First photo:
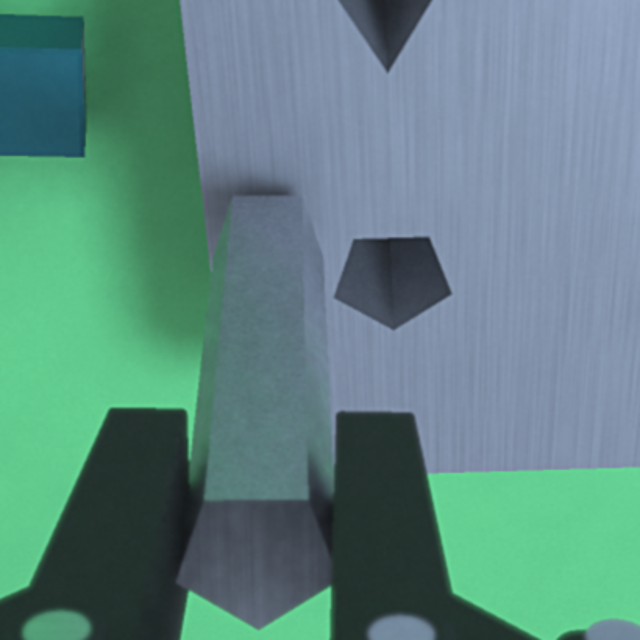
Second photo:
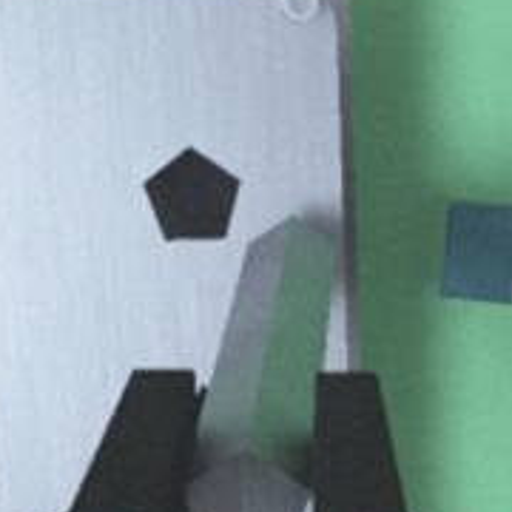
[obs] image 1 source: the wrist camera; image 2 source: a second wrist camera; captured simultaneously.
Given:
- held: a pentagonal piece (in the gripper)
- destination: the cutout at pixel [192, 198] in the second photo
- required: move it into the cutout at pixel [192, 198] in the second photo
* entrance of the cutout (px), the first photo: (392,280)
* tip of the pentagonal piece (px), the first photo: (267,240)
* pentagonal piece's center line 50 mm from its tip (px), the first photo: (261,422)
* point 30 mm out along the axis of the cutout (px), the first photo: (398,425)
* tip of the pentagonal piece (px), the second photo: (292,258)
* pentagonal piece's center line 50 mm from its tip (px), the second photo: (266,401)
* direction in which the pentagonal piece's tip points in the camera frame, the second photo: [0.03, -0.44, 0.90]
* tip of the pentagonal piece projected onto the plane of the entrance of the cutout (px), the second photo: (293,254)
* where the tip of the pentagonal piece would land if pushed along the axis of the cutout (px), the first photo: (269,223)
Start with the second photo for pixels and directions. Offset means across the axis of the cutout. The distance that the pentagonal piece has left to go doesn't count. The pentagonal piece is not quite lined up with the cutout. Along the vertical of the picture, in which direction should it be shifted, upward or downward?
Upward
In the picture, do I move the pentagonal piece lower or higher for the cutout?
Move it higher in the picture.
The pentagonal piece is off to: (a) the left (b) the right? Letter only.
b
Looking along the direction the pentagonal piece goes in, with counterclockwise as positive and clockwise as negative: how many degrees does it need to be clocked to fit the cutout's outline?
3°
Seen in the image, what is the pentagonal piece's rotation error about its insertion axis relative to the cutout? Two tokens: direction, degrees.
clockwise 3
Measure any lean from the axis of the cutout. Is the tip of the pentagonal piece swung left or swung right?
It's swung right.
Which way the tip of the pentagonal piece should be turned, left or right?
It should be turned to the left.
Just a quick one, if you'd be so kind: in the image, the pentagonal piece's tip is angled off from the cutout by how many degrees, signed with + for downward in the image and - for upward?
-13°
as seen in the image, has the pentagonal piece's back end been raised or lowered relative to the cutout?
it's been lowered.
